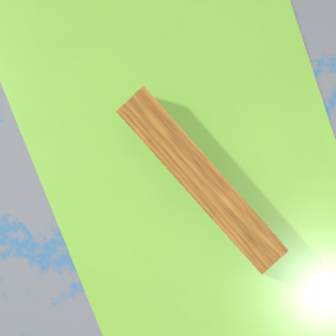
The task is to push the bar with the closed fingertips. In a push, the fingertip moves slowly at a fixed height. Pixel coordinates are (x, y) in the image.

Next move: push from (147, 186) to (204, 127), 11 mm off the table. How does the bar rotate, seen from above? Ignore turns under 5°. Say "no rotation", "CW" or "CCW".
CW
